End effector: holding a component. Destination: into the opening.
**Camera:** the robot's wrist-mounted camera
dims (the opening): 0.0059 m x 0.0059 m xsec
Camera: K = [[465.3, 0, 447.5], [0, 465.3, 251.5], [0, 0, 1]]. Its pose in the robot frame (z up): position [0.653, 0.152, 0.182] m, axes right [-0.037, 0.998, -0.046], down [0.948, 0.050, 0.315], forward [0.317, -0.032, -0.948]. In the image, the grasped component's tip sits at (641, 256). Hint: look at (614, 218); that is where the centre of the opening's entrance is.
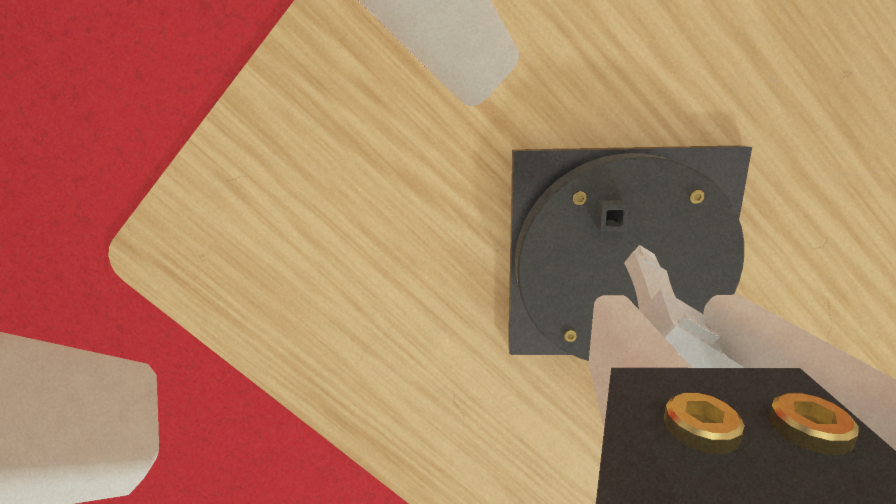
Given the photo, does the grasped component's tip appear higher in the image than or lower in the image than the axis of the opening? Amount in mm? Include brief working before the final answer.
Tip at (641, 256), opening at (614, 218)
Gap along the axis ≈ 33.1 mm
Pushed straight in, it lands at (609, 226)
Its miss has a component of 8.6 px toward the bottom of the picture
Scale that way ≈ 2.72 px/mm
Offset = 8.6 / 2.72 = 3.2 mm
=> lower, 3.2 mm
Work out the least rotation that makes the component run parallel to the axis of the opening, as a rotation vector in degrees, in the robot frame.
[-13, -1, 0]
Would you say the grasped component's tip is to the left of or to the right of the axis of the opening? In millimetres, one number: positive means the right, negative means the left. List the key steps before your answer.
Tip at (641, 256), opening at (614, 218)
Gap along the axis ≈ 33.1 mm
Pushed straight in, it lands at (609, 226)
Its miss has a component of 4.4 px to the left
Scale that way ≈ 2.83 px/mm
Offset = 4.4 / 2.83 = 1.6 mm
=> -1.6
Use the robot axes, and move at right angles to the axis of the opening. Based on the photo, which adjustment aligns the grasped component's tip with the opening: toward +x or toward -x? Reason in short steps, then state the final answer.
Move to the right ≈ 1.6 mm, along [-0.04, 1.00, 0.00]
Move toward the bottom of the picture ≈ -3.2 mm, along [1.00, 0.04, 0.00]
x: 1.6 × -0.04 + -3.2 × 1.0 = -3.3 mm
=> -x
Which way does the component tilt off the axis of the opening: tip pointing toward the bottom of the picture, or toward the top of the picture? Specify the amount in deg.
0 deg
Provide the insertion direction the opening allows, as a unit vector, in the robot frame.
[0.00, 0.00, -1.00]
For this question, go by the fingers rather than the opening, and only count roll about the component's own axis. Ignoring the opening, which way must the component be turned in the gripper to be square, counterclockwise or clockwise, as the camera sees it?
It must be turned counterclockwise in the gripper.
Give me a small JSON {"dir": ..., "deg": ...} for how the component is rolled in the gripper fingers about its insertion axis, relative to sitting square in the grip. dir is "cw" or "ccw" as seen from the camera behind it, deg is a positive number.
{"dir": "cw", "deg": 30}
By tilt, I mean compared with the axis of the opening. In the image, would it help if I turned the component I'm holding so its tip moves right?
No
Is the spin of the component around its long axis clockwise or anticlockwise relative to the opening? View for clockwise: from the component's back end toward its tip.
clockwise
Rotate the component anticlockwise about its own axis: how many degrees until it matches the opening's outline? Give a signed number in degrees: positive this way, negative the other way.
+30
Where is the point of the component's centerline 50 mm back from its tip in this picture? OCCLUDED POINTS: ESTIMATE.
(671, 337)
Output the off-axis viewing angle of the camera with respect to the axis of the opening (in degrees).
22 deg
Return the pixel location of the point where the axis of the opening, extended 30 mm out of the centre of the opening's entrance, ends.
(644, 243)
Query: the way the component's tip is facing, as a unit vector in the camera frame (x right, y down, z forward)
[0.26, -0.31, 0.92]
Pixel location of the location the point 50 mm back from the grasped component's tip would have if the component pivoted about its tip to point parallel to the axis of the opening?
(732, 341)
